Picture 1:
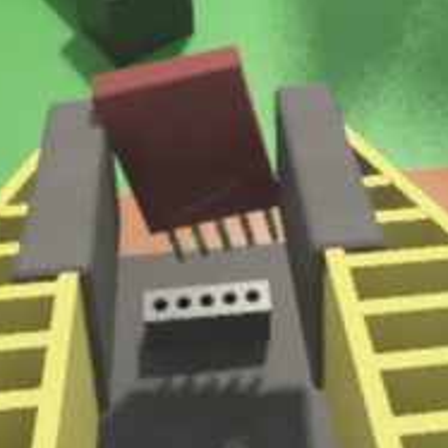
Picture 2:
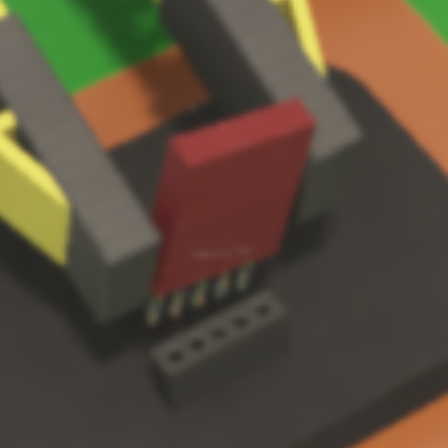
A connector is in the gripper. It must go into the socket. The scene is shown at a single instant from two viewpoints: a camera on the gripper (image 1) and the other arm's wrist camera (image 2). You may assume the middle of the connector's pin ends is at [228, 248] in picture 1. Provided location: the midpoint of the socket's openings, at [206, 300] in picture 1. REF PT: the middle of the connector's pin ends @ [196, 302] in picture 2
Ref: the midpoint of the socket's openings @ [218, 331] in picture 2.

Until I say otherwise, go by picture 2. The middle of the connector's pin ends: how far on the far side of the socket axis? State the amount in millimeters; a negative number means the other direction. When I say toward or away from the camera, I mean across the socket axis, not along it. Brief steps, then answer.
Picture 2: leading end at [196, 302], socket at [218, 331]
Picture 1: leading end at [228, 248], socket at [206, 300]
Let g be the gap along the axis, d the offset away from picture 2's camera, and s the offset to the right in picture 2
s ≈ -2.5 mm
In picture 2 it looks 4.1 mm out along the axis: 0.61 g + 0.79 d + 0.01 s = 4.1
In picture 1 it looks 7.0 mm out along the axis: 0.52 g - 0.76 d + 0.39 s = 7.0
Solving: g = 10.8 mm, d = -3.1 mm
=> -3.1

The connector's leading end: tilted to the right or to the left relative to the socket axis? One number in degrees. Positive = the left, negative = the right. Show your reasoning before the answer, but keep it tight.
Leading end at [196, 302]
30 mm back along its center line: [239, 151]
If it were straight, that would be at [179, 149]
The difference has a component of 59.1 px to the right
At about 8.28 px/mm, that's 59.1 / 8.28 = 7.1 mm
Its top leans asin(7.1 / 30) = 14° that way, so its leading end points to the left
=> 14
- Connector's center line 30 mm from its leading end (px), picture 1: [172, 94]
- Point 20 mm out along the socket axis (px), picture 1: [201, 221]
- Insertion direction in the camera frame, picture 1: [-0.02, 0.71, 0.70]
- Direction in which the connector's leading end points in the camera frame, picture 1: [0.19, 0.76, 0.62]
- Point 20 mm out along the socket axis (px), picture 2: [209, 238]
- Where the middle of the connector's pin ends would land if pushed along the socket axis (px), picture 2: [202, 351]
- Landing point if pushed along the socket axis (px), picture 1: [230, 289]

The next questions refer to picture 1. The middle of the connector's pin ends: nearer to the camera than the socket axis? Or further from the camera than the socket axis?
Further

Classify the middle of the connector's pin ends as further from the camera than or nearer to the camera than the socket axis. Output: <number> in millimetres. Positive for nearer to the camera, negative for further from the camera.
-1.7
